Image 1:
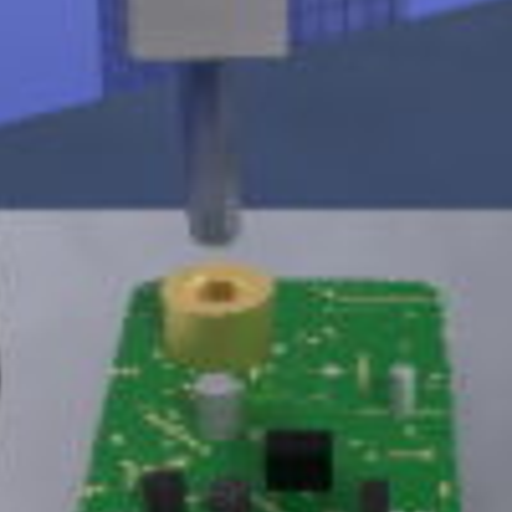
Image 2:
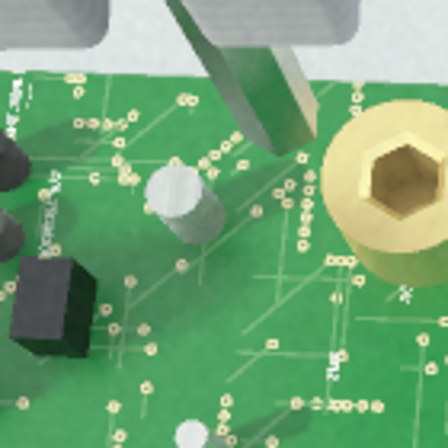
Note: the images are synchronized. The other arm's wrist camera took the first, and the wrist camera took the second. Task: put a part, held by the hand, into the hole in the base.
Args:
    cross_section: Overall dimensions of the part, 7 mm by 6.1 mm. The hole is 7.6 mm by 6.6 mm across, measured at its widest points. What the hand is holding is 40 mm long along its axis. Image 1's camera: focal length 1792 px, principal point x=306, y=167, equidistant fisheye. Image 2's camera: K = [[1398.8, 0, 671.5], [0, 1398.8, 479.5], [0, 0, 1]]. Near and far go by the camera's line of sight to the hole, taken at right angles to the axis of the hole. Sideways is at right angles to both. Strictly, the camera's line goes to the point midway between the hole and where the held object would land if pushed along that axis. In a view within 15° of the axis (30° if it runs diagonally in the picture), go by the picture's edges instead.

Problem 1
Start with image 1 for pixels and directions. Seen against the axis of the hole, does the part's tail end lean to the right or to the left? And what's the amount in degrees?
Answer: left, 1°
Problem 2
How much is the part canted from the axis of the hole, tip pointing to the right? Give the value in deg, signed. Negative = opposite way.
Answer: 1
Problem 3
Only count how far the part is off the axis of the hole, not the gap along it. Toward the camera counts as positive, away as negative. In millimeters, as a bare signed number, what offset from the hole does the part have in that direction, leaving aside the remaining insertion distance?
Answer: 8
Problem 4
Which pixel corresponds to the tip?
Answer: x=215, y=239
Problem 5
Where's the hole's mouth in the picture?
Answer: x=217, y=287
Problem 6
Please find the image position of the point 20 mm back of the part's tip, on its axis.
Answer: x=206, y=101
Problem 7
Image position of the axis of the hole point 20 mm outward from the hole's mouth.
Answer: x=212, y=158
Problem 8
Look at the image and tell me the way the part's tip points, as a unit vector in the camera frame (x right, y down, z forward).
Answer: [0.04, 0.92, 0.38]
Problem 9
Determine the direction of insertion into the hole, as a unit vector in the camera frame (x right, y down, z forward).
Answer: [0.01, 0.91, 0.41]
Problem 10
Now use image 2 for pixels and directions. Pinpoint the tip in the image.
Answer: x=283, y=123
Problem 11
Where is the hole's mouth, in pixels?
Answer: x=403, y=175
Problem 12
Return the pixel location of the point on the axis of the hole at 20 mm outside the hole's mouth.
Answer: x=355, y=72
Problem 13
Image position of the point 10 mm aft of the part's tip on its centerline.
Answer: x=252, y=64
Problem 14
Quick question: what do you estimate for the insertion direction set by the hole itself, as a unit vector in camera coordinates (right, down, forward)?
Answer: [0.01, 0.22, 0.98]
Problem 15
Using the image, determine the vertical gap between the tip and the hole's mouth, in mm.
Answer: 12 mm
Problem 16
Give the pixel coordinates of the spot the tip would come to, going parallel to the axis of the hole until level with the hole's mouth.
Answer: x=317, y=179
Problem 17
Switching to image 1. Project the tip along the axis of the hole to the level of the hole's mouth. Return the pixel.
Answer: x=218, y=315
